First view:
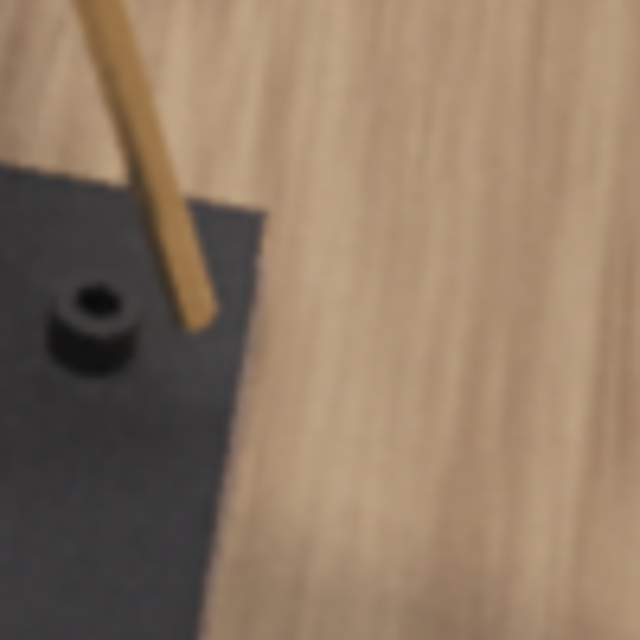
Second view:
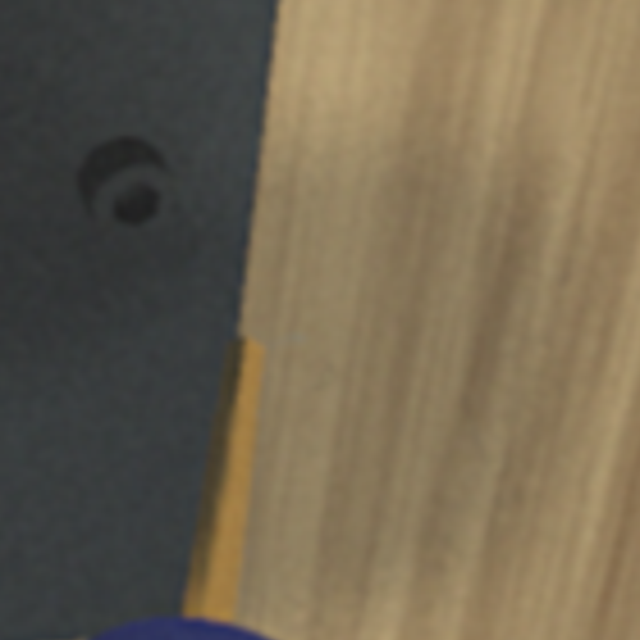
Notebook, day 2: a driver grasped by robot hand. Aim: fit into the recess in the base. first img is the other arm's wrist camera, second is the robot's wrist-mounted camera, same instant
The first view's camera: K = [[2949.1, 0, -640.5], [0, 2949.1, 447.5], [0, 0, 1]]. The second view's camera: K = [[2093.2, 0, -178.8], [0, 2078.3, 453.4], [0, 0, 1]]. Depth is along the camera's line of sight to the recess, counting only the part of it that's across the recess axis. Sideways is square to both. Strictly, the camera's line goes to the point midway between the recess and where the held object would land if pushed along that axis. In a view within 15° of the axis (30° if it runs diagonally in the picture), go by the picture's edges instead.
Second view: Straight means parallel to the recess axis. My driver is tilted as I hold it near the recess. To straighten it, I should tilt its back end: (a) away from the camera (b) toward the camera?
a

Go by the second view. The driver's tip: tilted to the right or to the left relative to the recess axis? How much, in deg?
Right, 19°

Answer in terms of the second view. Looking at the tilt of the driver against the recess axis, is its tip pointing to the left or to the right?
Right

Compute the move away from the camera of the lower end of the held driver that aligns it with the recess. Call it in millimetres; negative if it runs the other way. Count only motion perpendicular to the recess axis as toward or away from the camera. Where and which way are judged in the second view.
-10.9

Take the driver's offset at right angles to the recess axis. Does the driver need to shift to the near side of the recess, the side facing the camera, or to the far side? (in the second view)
near

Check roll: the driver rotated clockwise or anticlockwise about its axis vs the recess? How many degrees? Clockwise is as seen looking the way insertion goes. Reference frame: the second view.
Can't tell exactly from this view: somewhere between 15° clockwise and 15° anticlockwise. I'd look again from closer, or from another side.
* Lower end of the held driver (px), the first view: (193, 316)
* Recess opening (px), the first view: (98, 301)
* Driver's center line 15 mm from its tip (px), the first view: (148, 165)
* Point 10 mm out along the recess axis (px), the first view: (119, 211)
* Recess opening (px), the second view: (136, 205)
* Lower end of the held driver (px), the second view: (245, 352)
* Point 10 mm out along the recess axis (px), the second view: (172, 268)
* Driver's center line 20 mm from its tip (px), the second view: (224, 499)
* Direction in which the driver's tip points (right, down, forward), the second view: [0.23, -0.56, 0.80]
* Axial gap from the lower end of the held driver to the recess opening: 9.3 mm
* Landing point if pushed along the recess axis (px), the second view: (209, 292)
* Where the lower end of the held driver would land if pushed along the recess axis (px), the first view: (171, 400)
